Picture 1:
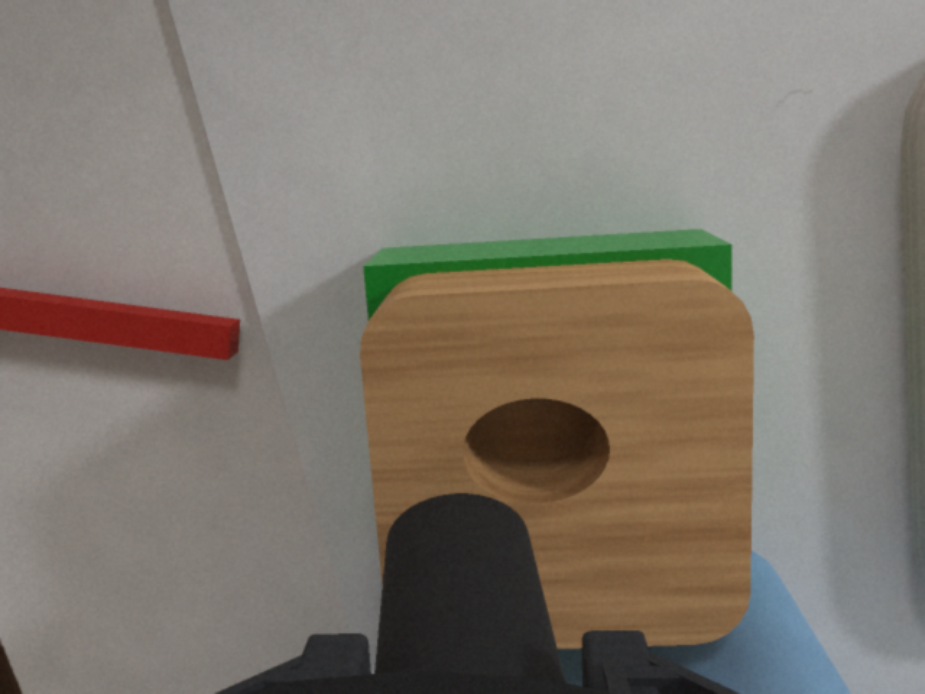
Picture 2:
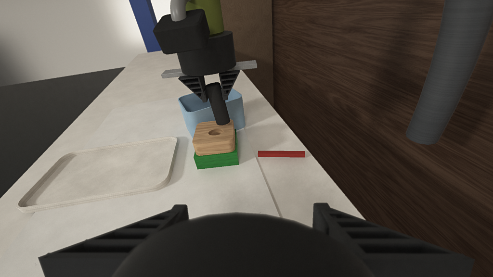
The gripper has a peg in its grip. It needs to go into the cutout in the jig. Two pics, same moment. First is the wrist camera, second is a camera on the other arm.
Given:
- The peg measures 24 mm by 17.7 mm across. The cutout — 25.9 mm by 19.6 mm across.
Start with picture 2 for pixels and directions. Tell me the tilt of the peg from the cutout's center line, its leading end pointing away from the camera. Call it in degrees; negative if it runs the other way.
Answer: -2

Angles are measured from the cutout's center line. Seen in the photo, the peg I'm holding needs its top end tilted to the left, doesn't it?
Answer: No

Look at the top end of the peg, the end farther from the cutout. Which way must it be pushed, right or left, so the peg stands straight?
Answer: Right

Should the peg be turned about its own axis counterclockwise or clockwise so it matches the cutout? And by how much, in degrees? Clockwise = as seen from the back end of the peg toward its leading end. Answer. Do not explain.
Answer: Counterclockwise, 1°

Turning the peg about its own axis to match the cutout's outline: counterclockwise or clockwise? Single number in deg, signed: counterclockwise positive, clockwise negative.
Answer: 1

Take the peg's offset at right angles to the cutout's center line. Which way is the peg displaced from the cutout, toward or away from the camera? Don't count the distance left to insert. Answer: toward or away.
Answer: away

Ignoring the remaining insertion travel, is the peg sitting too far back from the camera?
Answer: Yes.

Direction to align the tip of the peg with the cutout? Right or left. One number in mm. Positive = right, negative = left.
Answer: -15.6

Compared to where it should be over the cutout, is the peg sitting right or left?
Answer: right

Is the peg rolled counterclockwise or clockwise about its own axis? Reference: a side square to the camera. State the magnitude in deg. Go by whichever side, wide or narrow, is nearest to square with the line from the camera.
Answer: Hard to tell from this view: probably between 30° clockwise and 1° counterclockwise. I'd look again from closer, or from another side.
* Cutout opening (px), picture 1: (535,451)
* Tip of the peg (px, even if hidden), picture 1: (457,538)
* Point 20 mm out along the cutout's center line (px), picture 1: (539,498)
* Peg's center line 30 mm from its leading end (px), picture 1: (465,642)
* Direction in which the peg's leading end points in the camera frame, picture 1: [-0.04, -0.26, 0.97]
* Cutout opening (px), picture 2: (216,132)
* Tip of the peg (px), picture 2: (223,122)
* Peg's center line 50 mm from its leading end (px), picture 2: (215,95)
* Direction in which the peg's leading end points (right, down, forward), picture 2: [0.19, 0.81, 0.56]
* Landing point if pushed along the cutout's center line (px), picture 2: (224,127)
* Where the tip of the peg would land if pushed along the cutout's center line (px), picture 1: (460,514)
